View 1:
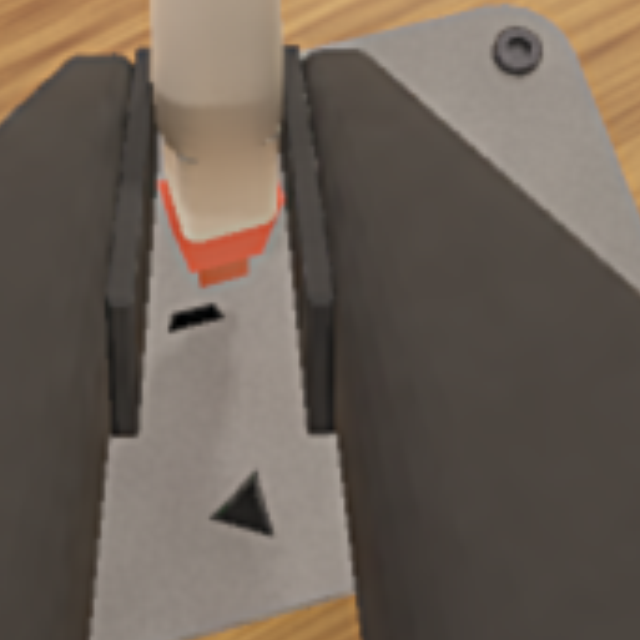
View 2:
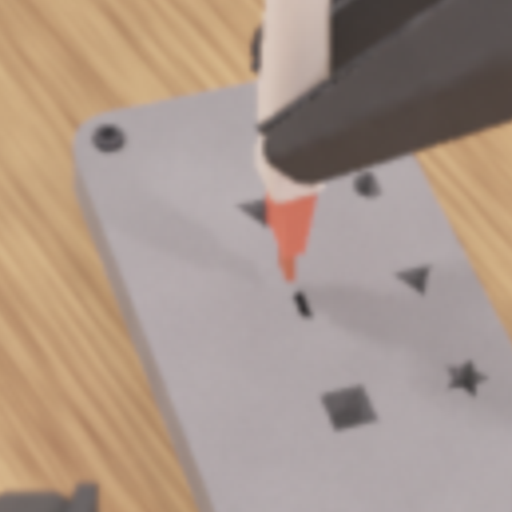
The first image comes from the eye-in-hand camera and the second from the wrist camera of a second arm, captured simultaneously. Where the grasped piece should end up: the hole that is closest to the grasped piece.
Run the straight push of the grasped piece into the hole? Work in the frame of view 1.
Not yet. Tilt the grasped piece's rear end 3.3° toward the bottom of the picture, pivoting on its leading end. Shift the grasped piece 2 mm to the left and 2 mm toward the bottom of the picture. Then slide it straight in.

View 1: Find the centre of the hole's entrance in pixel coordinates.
(194, 316)

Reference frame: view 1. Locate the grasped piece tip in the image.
(222, 276)

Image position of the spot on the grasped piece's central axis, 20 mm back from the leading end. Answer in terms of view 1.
(220, 191)

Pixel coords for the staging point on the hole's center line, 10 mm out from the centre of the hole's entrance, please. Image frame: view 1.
(195, 287)

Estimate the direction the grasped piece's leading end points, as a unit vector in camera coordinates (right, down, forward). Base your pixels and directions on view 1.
[0.03, 0.47, 0.88]

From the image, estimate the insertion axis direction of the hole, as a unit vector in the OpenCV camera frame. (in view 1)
[0.00, 0.42, 0.91]

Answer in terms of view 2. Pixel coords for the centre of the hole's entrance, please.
(302, 305)

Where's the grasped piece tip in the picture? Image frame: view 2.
(285, 271)

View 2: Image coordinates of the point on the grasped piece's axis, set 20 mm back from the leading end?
(289, 176)

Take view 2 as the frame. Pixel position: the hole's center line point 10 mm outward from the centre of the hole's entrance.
(309, 258)

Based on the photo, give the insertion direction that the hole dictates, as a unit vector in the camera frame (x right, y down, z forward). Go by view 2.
[-0.07, 0.57, 0.82]

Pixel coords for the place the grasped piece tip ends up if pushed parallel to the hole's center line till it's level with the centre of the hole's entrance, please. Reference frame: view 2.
(282, 291)

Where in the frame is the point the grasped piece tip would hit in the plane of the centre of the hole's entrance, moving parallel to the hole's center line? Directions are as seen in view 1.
(221, 289)

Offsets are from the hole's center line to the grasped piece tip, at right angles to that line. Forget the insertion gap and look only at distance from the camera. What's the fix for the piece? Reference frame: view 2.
Move it toward the camera.
